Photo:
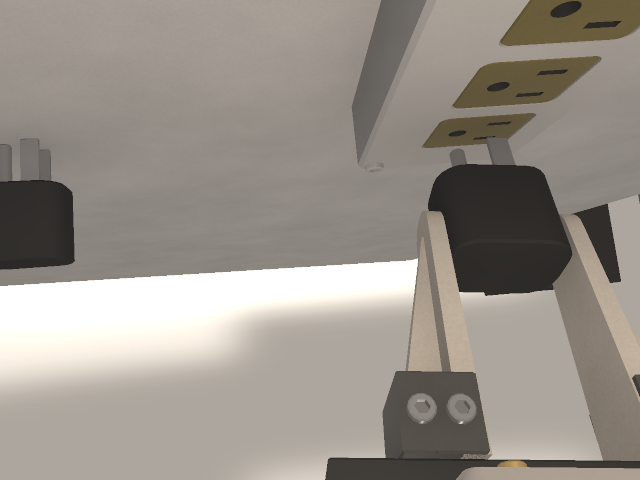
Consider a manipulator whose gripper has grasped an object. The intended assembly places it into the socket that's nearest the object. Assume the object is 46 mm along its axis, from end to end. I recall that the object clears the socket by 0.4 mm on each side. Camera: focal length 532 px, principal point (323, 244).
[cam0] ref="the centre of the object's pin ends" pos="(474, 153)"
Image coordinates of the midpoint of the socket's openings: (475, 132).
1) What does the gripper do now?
Swing the object's rear end 4° to the left and 30° away from the viewer, pivoting on its tip. Shift the object 1 mm to the right and 6 mm toward the viewer. Then guide it straight in.
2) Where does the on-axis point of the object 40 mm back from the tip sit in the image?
(499, 251)
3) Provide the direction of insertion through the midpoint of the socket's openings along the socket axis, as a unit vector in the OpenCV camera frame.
[-0.10, -0.99, 0.14]
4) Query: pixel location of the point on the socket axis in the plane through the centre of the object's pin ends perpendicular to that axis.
(477, 148)
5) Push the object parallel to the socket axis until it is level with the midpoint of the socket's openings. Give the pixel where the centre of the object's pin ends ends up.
(472, 138)
